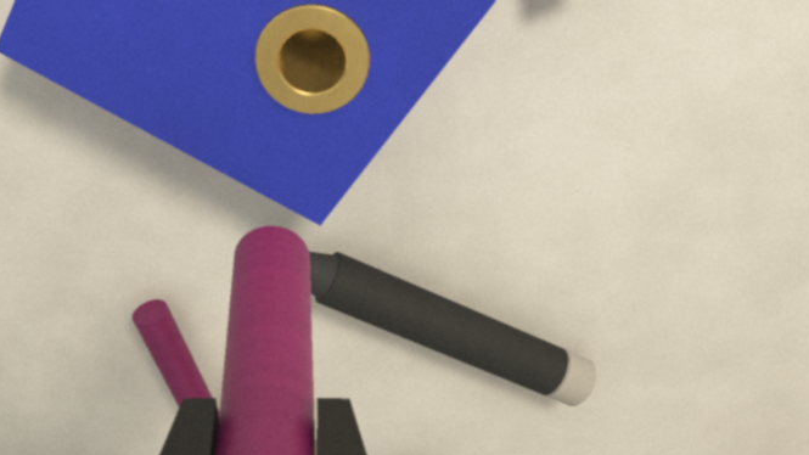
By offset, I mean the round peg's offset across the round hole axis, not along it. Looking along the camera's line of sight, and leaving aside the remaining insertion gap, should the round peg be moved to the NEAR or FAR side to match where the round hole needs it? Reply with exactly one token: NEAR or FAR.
FAR

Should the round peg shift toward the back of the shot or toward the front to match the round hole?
Toward the back

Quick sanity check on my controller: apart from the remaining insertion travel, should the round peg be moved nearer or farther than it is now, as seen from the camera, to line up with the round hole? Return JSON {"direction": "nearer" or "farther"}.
{"direction": "farther"}

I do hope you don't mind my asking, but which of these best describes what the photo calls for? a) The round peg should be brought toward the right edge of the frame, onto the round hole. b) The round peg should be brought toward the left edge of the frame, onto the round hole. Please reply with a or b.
a

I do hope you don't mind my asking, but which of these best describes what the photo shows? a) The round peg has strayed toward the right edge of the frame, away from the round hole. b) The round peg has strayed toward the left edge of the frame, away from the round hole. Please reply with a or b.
b

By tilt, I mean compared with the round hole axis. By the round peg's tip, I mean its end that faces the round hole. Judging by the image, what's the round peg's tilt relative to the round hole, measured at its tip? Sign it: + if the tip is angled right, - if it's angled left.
-3°

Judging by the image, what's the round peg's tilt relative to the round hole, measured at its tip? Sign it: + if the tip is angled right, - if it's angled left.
-3°

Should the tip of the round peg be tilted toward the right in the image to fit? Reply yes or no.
yes

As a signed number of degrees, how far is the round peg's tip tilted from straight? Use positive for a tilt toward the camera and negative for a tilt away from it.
-6°

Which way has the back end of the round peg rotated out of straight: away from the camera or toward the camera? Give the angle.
Toward the camera, 6°
